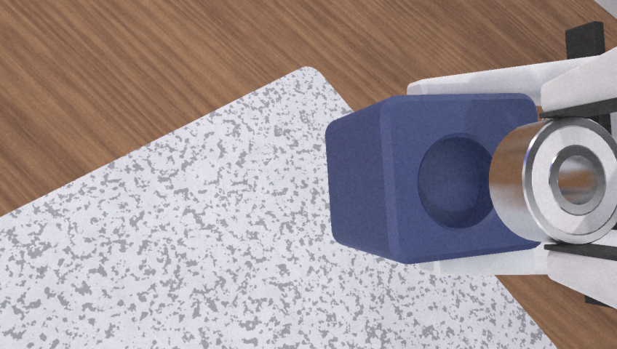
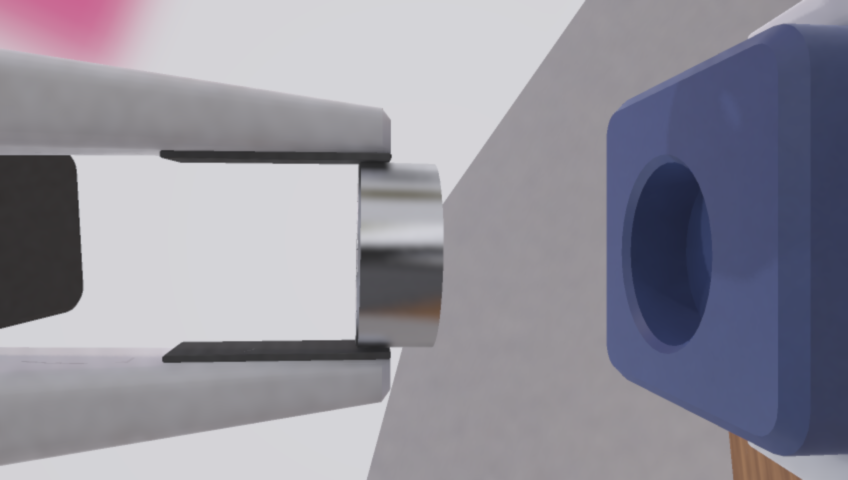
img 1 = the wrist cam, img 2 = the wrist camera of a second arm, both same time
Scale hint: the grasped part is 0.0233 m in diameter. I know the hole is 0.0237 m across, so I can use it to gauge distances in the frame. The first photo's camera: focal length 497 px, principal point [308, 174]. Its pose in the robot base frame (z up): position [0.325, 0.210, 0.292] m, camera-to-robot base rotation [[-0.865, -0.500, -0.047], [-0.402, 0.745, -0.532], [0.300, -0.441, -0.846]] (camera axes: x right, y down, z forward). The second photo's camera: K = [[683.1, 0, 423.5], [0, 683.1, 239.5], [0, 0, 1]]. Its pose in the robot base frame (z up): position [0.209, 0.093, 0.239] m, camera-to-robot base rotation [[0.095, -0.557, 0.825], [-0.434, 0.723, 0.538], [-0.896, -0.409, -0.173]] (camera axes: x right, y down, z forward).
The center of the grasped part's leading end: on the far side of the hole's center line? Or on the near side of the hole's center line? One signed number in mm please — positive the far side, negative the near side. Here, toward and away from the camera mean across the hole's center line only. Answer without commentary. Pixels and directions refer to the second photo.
+2
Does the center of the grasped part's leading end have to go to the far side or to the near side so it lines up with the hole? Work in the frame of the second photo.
near side
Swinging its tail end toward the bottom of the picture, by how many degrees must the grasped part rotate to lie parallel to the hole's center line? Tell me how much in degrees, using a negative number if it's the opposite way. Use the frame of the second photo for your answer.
+1.0
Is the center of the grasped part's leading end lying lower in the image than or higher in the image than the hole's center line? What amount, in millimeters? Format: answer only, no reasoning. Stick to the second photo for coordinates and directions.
0 mm
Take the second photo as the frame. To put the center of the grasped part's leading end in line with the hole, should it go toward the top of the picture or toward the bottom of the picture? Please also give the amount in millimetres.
0 mm
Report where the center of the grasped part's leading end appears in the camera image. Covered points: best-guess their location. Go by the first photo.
[539, 181]
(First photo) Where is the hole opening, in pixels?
[462, 182]
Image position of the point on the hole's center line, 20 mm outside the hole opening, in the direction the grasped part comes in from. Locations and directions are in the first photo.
[515, 181]
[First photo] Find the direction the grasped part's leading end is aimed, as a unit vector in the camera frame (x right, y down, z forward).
[-0.28, 0.05, 0.96]
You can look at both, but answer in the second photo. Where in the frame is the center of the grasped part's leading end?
[431, 255]
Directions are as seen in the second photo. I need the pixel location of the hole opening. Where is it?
[660, 253]
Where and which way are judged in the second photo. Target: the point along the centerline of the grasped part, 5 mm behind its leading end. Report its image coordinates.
[392, 254]
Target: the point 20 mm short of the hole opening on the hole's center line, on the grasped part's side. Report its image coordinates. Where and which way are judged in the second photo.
[508, 254]
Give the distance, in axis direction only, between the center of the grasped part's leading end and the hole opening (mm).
30
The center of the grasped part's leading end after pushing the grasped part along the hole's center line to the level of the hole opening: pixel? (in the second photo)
[653, 254]
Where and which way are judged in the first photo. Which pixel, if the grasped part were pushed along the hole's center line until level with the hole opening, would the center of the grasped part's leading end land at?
[455, 183]
